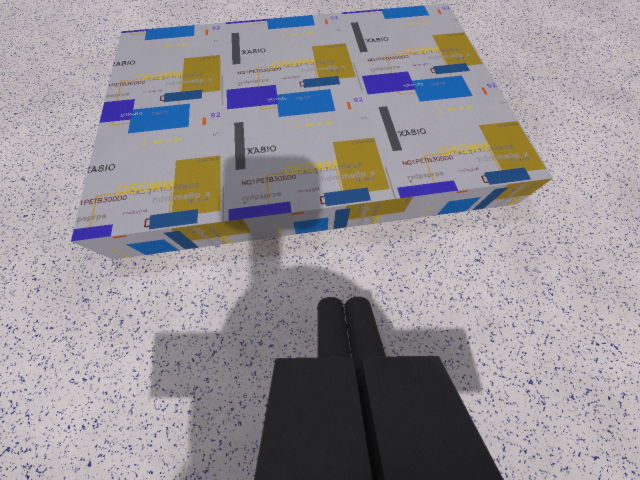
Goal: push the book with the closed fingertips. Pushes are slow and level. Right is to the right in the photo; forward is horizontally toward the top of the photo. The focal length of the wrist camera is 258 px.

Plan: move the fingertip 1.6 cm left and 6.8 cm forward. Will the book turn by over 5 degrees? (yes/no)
no
